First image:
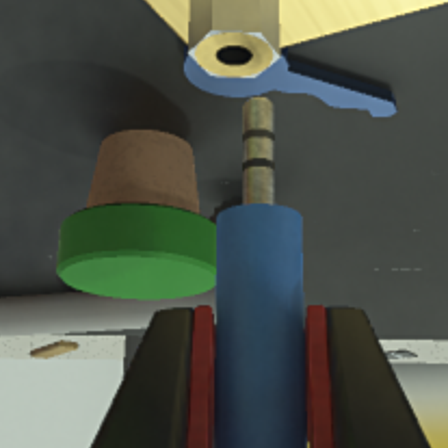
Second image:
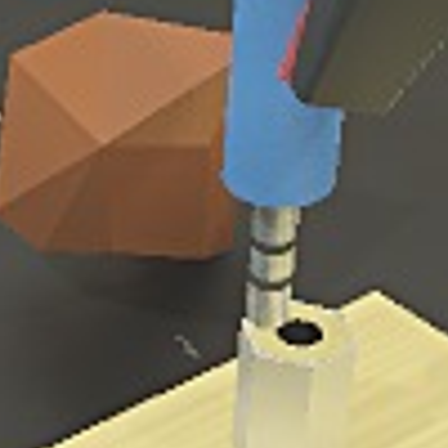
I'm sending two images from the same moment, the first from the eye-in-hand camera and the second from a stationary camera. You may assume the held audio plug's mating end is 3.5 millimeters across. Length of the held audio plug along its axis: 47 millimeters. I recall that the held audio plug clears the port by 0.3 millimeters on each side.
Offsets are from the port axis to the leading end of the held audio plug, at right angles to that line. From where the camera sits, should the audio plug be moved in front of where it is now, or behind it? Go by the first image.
in front

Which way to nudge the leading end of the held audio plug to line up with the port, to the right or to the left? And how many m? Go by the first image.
left, 0.0027 m

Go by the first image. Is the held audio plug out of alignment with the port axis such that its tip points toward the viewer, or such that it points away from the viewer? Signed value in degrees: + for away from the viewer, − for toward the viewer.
-1
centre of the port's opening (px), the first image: x=234, y=55
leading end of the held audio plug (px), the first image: x=258, y=102
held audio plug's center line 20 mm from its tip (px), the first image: x=259, y=273
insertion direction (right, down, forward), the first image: [-0.01, -0.94, 0.35]
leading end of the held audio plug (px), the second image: x=266, y=321
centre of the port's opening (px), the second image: x=299, y=333
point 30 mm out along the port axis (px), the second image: x=333, y=15
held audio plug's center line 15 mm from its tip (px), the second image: x=279, y=166
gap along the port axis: 0.0035 m
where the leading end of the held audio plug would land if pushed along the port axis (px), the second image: x=263, y=356
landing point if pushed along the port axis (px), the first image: x=258, y=75
